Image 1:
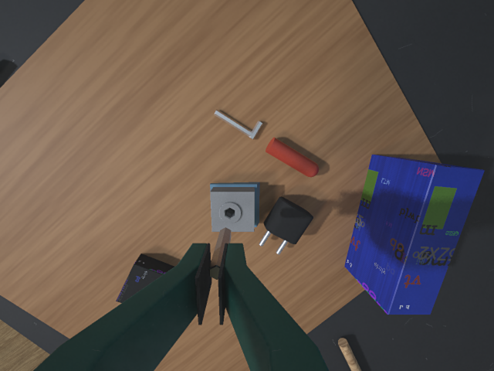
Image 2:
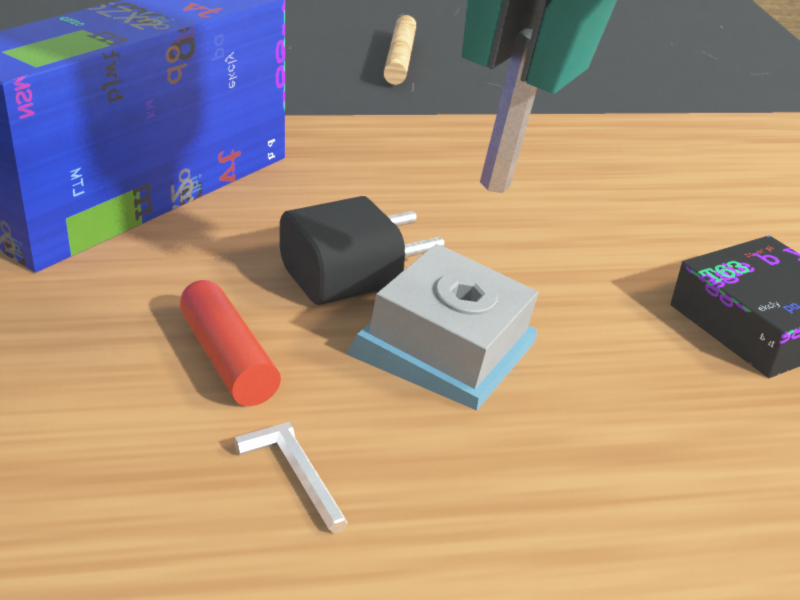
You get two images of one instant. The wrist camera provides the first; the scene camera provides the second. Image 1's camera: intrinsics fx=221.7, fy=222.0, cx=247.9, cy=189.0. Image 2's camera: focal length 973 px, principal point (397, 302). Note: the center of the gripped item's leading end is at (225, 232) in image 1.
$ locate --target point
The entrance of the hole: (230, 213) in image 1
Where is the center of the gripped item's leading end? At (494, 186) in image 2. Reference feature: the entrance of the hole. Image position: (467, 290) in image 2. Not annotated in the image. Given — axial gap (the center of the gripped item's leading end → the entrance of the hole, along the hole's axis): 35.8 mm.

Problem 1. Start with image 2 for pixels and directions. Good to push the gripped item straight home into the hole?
Yes. It's lined up and straight, so guide it straight in.
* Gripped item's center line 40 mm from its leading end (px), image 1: (217, 269)
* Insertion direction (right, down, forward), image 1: [0.00, -0.26, 0.97]
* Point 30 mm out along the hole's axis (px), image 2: (489, 204)
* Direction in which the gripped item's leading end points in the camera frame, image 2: [-0.16, 0.78, 0.61]
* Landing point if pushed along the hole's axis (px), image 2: (467, 290)
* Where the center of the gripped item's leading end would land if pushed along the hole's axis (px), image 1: (230, 213)
